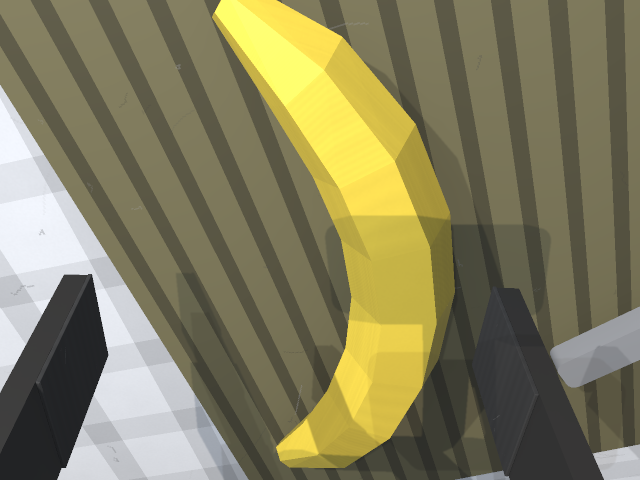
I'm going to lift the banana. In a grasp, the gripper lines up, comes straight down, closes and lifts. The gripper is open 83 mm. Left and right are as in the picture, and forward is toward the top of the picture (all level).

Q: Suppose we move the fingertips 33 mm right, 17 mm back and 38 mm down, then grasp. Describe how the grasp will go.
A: It's held firmly, and lifts cleanly.

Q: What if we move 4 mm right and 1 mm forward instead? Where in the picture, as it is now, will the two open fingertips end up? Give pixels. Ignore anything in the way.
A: (117, 314) and (498, 324)

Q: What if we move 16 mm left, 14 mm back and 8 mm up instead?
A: (30, 388) and (408, 397)

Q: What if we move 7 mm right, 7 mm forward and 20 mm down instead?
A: (147, 237) and (493, 249)

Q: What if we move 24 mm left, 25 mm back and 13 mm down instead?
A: (42, 355) and (365, 363)

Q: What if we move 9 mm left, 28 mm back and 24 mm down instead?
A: (113, 333) and (414, 341)

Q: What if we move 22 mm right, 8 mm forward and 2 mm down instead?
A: (202, 281) and (586, 293)

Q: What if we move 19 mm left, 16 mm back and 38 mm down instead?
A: (83, 271) and (377, 280)
